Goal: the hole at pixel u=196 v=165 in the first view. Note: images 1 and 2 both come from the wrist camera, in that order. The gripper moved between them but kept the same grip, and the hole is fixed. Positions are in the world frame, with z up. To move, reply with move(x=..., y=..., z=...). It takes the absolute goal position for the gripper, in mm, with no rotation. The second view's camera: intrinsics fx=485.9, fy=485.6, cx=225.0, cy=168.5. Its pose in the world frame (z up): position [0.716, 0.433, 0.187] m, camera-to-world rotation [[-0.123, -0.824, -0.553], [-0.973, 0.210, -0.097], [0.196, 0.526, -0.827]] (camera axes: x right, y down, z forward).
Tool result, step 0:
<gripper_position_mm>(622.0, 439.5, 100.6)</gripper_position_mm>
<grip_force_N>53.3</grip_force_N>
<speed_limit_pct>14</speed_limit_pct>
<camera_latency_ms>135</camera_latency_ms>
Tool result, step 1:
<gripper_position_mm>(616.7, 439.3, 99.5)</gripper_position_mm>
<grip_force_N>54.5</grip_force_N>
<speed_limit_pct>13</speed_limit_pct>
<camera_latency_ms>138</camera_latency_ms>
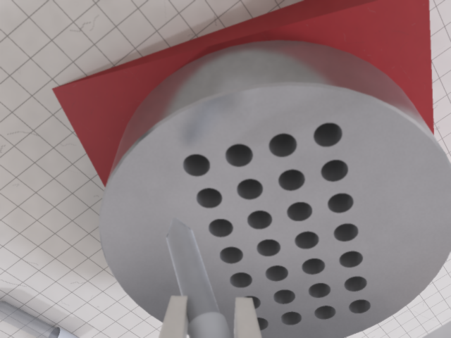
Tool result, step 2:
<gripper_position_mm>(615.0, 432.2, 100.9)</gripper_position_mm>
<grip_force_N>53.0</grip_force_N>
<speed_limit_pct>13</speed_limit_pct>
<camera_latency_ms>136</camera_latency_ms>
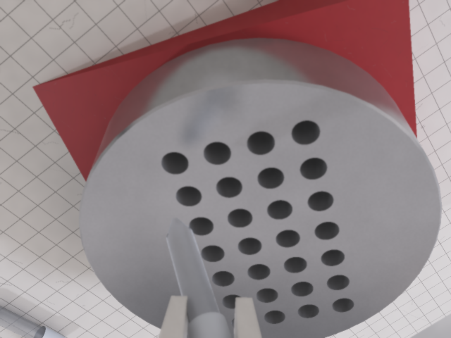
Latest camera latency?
136 ms
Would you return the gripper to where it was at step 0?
move(x=622.0, y=439.5, z=100.6)
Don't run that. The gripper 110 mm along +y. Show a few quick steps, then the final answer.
Now at (615.0, 432.2, 100.9)
Move by (0.0, 110.0, 0.0)
x: 615.0 + 0.0 = 615.0
y: 432.2 + 110.0 = 542.2
z: 100.9 + 0.0 = 100.9
Final answer: move(x=615.0, y=542.2, z=100.9)
